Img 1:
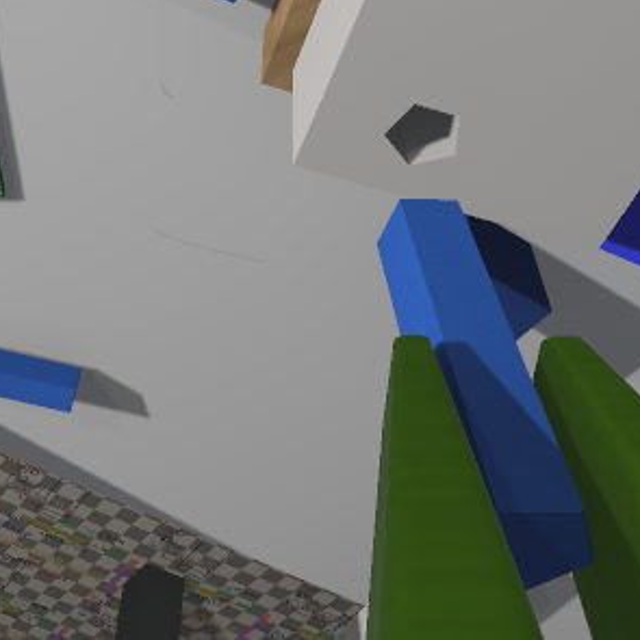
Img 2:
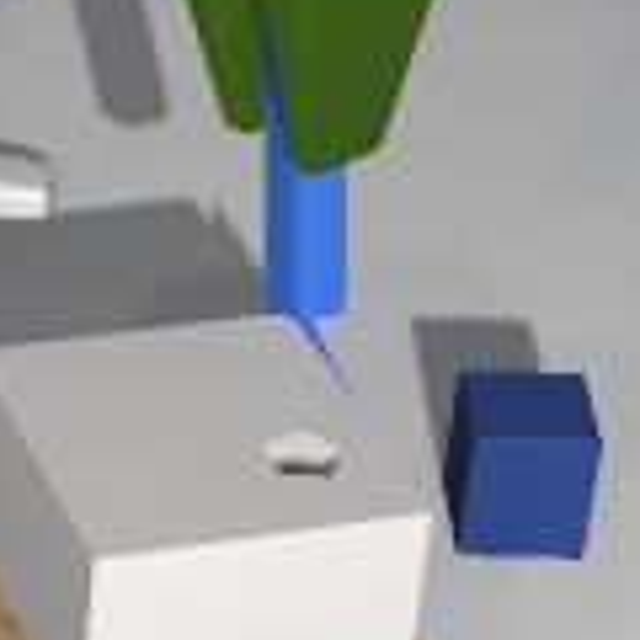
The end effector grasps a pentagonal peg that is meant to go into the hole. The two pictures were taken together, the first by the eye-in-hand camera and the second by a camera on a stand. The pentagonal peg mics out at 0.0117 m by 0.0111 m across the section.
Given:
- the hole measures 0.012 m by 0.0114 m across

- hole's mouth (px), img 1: (424, 135)
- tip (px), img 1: (423, 230)
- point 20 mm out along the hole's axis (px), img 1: (442, 219)
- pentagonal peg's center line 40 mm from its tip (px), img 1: (519, 513)
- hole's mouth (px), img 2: (303, 454)
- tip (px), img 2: (308, 301)
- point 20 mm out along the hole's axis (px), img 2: (318, 336)
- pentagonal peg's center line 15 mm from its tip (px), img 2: (308, 205)
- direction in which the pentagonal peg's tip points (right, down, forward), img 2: [0.02, 0.82, 0.57]
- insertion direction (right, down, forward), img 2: [-0.08, 0.80, 0.59]
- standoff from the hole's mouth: 31 mm
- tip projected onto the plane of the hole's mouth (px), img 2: (284, 484)
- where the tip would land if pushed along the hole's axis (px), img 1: (399, 98)
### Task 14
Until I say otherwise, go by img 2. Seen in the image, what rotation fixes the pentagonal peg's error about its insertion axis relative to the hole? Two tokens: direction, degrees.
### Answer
clockwise 15.8
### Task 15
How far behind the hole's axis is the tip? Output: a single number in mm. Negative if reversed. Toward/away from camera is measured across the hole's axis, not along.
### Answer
-8
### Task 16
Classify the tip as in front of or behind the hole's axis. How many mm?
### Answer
in front, 8 mm
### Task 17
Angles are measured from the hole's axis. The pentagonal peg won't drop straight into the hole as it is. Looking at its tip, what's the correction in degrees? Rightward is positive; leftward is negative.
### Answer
-5.9°
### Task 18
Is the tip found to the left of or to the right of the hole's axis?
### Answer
left
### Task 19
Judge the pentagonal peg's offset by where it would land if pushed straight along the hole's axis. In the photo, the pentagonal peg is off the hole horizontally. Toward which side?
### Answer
The left side
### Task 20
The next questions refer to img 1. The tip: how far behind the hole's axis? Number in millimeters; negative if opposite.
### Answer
-8
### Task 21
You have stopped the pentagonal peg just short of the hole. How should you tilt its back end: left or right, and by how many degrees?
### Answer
Left, 5.4°
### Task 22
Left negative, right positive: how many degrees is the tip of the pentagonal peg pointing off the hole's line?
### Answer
-5.4°
